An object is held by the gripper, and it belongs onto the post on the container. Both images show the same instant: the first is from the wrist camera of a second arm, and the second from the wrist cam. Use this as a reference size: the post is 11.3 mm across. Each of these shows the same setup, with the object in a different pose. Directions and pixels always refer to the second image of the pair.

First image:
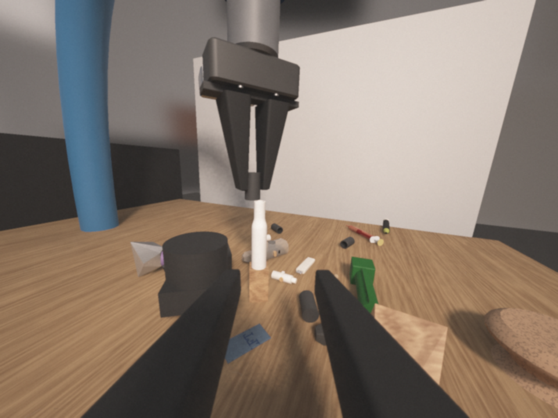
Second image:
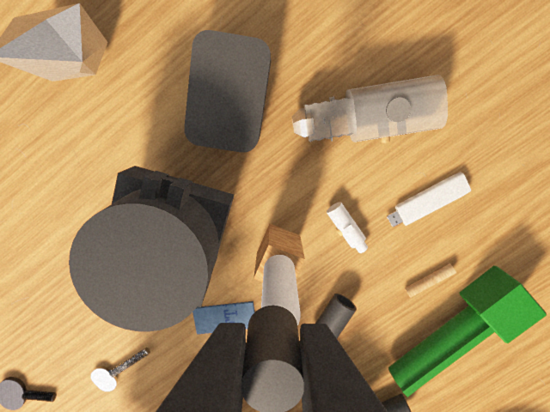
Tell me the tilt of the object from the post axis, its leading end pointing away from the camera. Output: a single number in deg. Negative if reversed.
0
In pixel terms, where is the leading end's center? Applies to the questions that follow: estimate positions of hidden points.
[272, 327]
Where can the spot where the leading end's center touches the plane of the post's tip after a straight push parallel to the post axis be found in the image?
[272, 326]

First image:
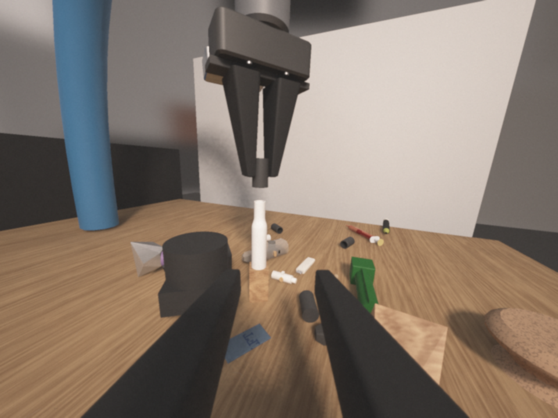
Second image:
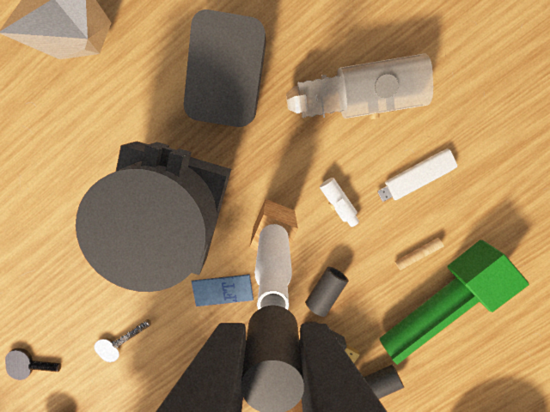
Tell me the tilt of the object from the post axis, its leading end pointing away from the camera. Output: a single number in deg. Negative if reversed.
0
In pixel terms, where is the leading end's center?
[272, 327]
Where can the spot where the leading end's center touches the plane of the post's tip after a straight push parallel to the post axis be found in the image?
[273, 304]

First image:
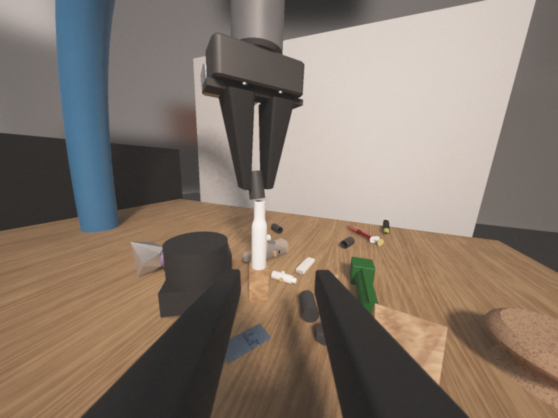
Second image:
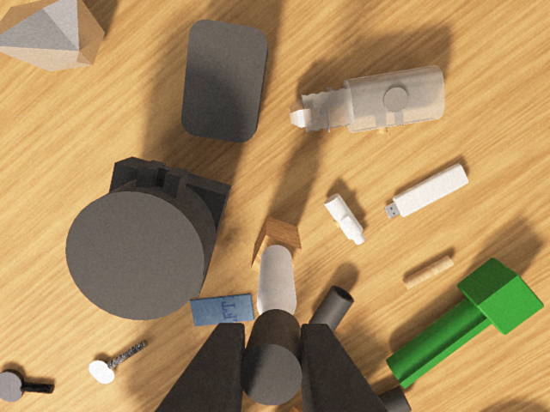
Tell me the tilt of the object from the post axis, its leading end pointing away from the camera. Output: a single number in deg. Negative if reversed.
11
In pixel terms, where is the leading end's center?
[276, 333]
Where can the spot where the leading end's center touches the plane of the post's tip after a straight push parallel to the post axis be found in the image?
[276, 329]

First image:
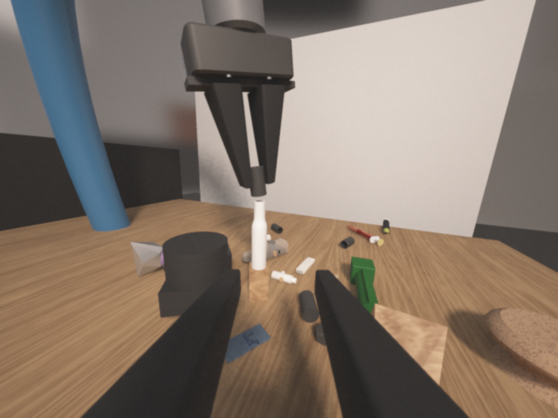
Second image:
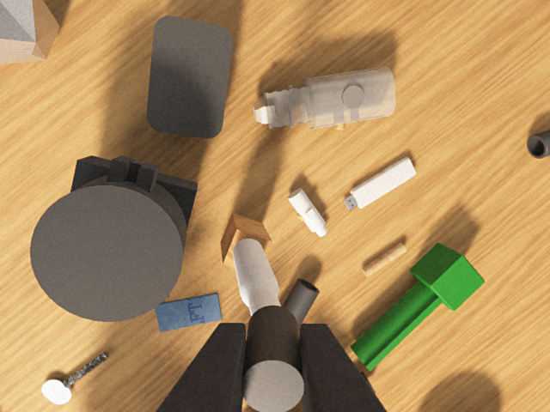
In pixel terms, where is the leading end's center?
[272, 327]
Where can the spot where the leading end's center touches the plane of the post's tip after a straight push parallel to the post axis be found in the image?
[269, 317]

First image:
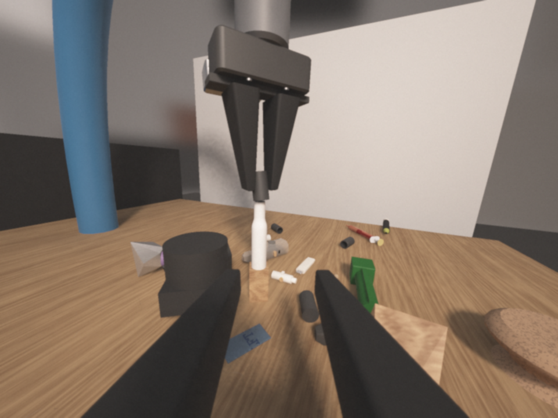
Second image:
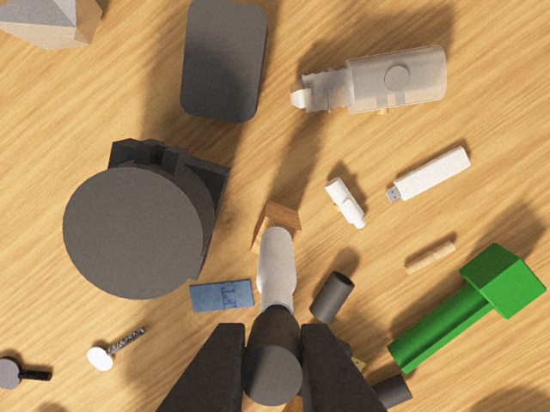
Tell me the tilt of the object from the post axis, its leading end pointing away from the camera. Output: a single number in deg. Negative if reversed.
11
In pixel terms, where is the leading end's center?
[275, 332]
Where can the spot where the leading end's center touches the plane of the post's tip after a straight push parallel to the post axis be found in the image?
[275, 329]
